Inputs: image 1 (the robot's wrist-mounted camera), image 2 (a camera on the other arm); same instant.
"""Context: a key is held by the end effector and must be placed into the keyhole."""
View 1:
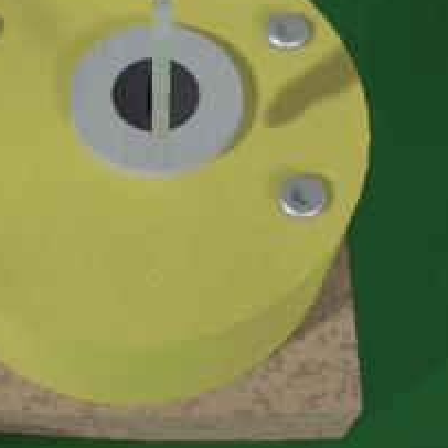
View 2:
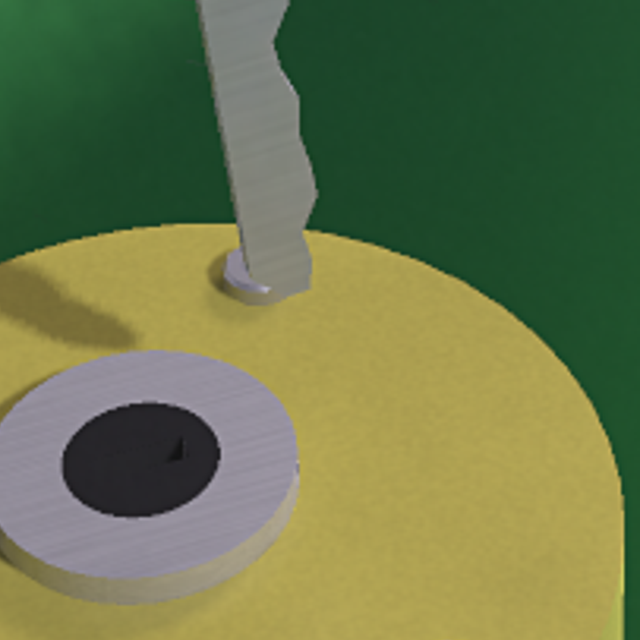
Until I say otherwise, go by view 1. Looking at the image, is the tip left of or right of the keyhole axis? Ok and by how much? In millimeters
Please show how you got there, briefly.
Tip at (160, 130), keyhole at (155, 94)
Gap along the axis ≈ 13.9 mm
Pushed straight in, it lands at (159, 178)
Its miss has a component of 4.5 px right
Scale that way ≈ 6.94 px/mm
Offset = 4.5 / 6.94 = 0.6 mm
Answer: 0.6 mm right
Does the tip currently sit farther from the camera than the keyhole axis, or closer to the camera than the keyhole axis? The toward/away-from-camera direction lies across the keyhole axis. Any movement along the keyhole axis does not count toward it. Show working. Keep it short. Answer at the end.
View 1: tip at (160, 130), keyhole at (155, 94)
View 2: tip at (294, 285), keyhole at (140, 459)
Let g be the gap along the axis, d the offset away from view 1's camera, and s the offset to the right in view 1
s ≈ 0.7 mm
In view 1 it looks -4.8 mm out along the axis: 0.52 g + 0.85 d = -4.8
In view 2 it looks 12.2 mm out along the axis: 0.72 g - 0.13 d + 0.69 s = 12.2
Solving: g = 13.7 mm, d = -14.1 mm
Answer: Closer
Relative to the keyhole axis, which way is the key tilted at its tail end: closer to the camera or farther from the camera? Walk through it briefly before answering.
If it were straight, the key would be seen about 29° from end-on
It's seen about 34° from end-on
Its tail end leans 34 - 29 = 5° farther from the camera, so its tip points closer to the camera
Answer: Farther
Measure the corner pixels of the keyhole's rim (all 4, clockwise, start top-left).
(147, 72), (164, 72), (164, 116), (146, 116)
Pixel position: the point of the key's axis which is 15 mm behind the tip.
(160, 58)
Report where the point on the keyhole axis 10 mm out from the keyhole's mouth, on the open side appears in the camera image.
(156, 57)
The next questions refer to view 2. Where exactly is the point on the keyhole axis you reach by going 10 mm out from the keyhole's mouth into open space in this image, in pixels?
(132, 368)
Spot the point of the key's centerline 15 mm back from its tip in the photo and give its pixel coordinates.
(269, 145)
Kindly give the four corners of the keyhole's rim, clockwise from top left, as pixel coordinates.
(91, 460), (181, 436), (189, 457), (99, 481)
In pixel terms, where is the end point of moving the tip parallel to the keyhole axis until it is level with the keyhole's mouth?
(301, 411)
